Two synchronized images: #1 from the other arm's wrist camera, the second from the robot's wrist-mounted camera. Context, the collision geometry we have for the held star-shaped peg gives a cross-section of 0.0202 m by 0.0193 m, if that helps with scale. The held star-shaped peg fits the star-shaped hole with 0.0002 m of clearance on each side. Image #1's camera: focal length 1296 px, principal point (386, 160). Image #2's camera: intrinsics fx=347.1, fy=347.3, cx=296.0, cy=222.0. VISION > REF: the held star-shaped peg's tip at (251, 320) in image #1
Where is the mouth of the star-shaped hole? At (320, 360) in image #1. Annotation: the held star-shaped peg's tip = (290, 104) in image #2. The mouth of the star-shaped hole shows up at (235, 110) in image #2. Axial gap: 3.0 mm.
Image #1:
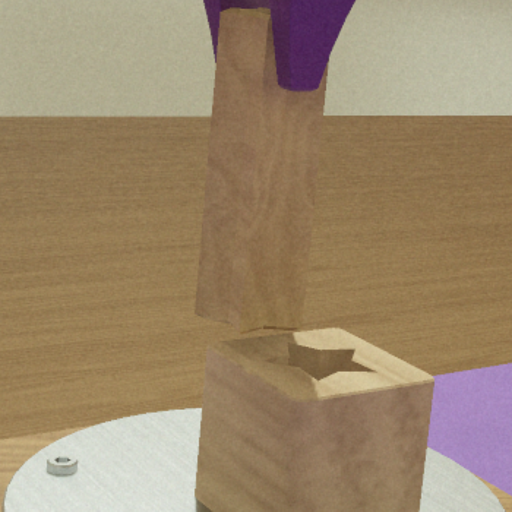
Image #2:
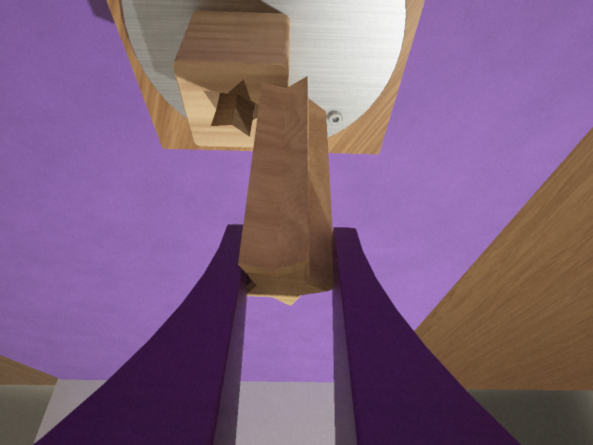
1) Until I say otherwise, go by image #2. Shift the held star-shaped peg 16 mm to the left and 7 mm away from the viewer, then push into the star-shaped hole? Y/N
No. Twist the held star-shaped peg 7° anticlockwise, as seen from its back end. Then make that move, and guide it straight in.
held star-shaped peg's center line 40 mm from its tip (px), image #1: (270, 110)
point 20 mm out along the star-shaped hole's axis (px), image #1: (330, 253)
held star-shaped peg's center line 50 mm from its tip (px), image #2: (283, 252)
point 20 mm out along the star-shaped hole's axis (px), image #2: (227, 156)
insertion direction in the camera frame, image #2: [0.01, -0.81, 0.58]
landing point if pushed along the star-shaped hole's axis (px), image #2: (290, 98)
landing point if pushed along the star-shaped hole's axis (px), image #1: (249, 335)
